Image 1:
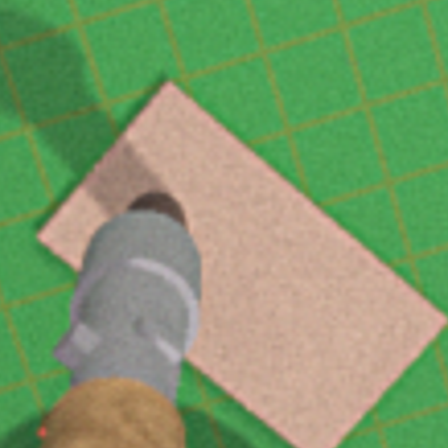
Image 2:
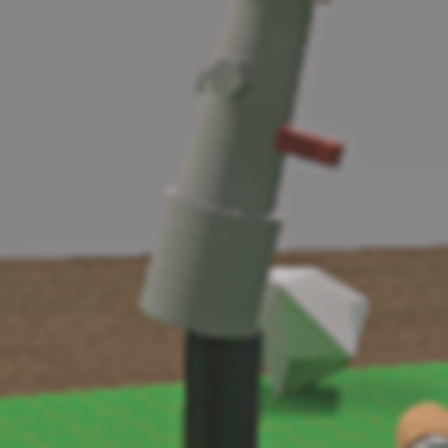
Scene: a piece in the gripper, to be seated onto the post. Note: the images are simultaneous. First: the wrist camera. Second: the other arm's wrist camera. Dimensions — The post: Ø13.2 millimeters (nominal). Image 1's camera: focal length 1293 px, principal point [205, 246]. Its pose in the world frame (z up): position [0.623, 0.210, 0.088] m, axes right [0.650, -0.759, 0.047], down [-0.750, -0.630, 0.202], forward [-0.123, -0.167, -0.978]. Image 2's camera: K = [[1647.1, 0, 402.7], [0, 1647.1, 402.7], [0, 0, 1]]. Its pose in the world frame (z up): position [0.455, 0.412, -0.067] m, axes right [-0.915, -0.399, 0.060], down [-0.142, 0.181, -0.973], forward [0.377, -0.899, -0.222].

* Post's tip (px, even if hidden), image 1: [158, 292]
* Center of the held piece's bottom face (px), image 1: [142, 265]
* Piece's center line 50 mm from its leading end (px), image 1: [117, 422]
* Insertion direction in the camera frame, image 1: [-0.05, -0.20, 0.98]
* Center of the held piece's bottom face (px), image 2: [198, 320]
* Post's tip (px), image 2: [224, 330]
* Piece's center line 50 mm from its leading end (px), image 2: [270, 15]
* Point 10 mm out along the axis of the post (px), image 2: [227, 270]
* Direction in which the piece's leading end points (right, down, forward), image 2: [-0.25, 0.94, 0.22]
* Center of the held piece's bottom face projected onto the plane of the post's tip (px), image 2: [197, 333]
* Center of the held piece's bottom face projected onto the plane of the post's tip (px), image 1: [142, 262]

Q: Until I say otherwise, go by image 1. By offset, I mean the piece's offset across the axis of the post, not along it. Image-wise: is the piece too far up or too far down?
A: Too far up

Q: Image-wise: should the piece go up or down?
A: Down

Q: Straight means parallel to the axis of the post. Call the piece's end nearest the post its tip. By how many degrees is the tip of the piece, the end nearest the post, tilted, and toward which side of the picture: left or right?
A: 4° to the right

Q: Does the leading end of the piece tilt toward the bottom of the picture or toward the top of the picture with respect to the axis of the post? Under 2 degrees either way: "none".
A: Up

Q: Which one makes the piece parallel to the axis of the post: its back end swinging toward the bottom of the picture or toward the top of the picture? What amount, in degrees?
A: Up, 11 degrees

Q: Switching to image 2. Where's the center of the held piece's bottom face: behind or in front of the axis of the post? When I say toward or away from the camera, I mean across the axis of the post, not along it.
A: In front

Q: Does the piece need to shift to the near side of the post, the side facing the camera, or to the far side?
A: far

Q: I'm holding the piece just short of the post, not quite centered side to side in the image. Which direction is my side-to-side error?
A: Leftward.

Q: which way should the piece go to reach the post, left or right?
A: right
